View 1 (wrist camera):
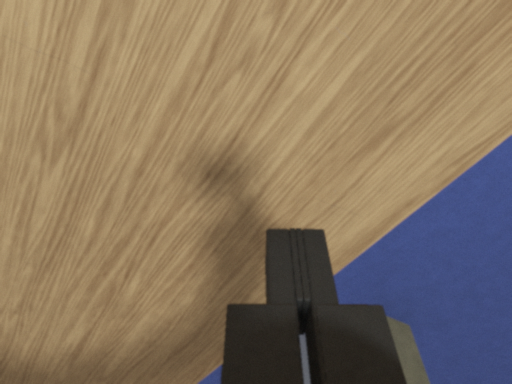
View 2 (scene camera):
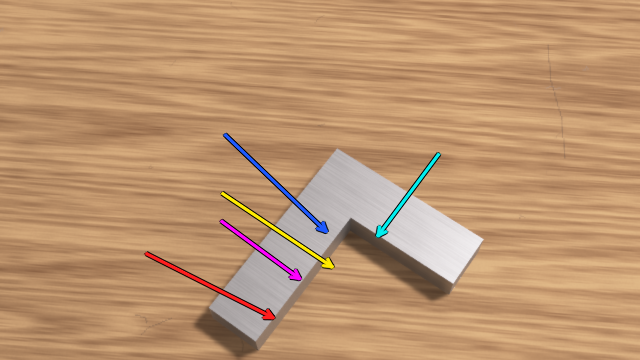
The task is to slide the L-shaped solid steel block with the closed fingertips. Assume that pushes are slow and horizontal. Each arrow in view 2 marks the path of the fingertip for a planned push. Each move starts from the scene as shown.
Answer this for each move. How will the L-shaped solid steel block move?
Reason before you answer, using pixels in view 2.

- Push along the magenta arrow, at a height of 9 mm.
Center of mass: [341, 242]
Path: [221, 221] to [299, 278]
Looking along the push, its line passes 24 mm right of the center of mass.
Pushing on the right turns it counterclockwise.
Answer: It slides, and turns counterclockwise by about 30° (seen from above).

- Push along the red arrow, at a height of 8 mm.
Center of mass: [341, 242]
Path: [146, 253] to [272, 317]
Looking along the push, its line passes 43 mm right of the center of mass.
Pushing on the right turns it counterclockwise.
Answer: It slides, and turns counterclockwise by about 30° (seen from above).
